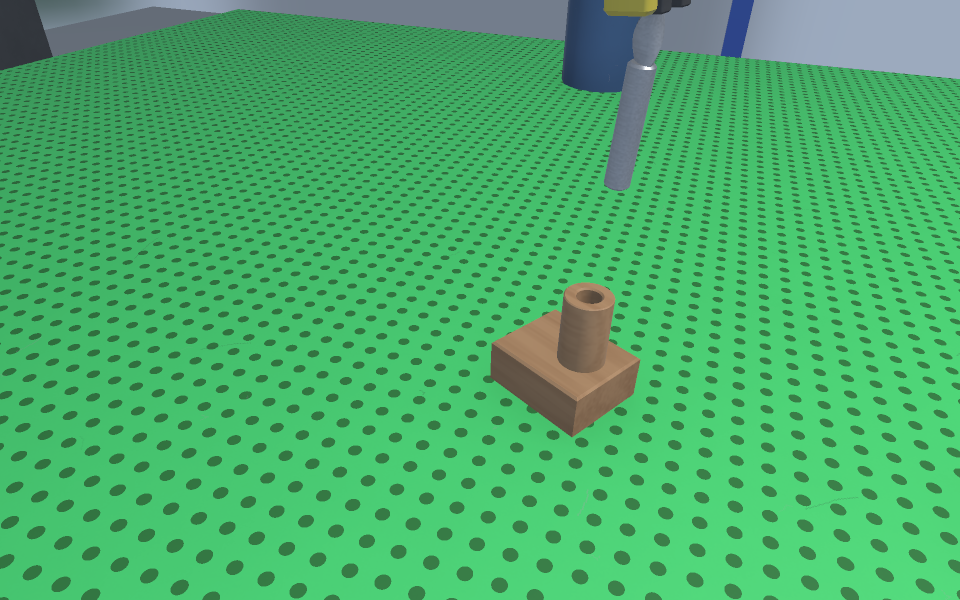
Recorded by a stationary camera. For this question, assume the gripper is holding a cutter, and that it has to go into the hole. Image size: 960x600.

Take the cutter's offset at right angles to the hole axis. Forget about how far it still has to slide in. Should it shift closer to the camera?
No
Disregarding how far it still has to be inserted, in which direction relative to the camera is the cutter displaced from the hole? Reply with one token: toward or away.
toward
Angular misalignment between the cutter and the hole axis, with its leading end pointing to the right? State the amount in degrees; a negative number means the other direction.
-3.3
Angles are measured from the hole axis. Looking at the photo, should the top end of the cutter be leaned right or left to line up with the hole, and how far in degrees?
Left, 3.3°
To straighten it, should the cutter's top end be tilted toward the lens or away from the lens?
Away from the lens, 3.7 degrees.
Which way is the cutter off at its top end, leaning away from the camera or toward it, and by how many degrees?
Toward the camera, 3.7°
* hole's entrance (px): (589, 295)
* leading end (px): (616, 185)
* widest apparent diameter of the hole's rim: 27 px
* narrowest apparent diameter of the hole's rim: 14 px
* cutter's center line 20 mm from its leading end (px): (629, 123)
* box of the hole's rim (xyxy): [576, 288, 602, 302]
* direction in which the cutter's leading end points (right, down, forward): [-0.06, 0.79, 0.61]
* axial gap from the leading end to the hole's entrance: 45.0 mm
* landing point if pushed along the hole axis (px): (598, 307)
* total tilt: 4.9°
